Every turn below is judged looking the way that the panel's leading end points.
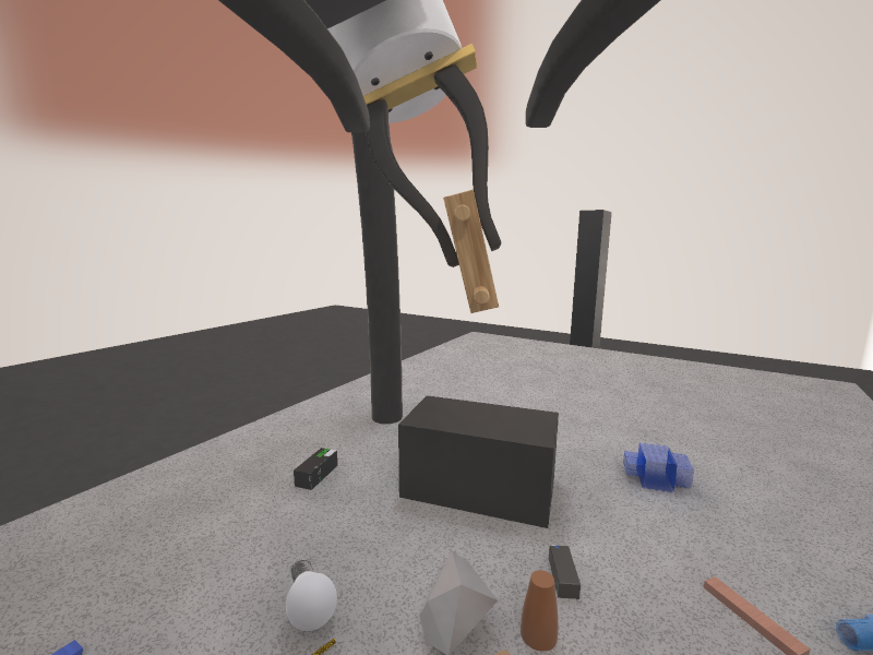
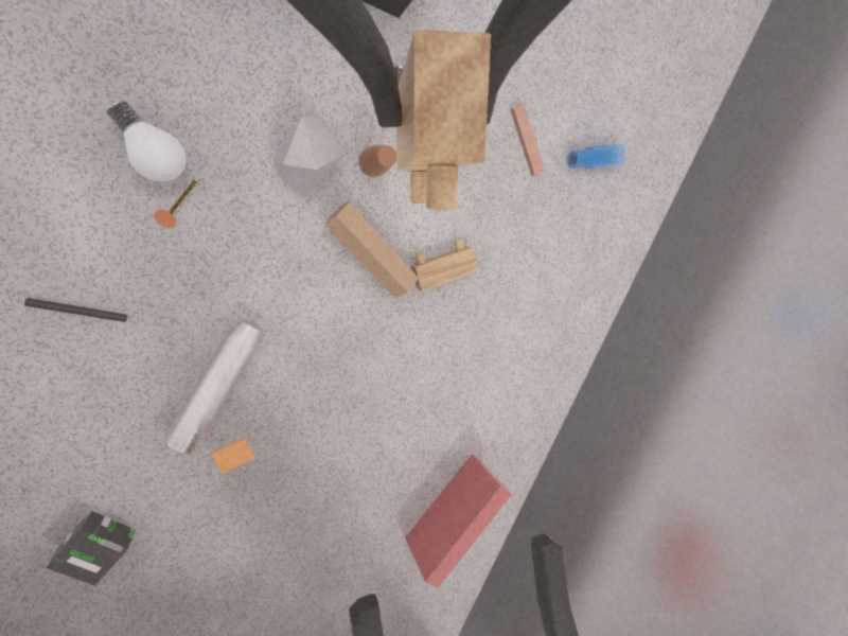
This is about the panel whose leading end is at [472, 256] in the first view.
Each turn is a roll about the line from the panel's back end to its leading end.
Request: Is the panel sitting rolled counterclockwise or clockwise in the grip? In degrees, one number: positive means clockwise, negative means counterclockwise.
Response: -8
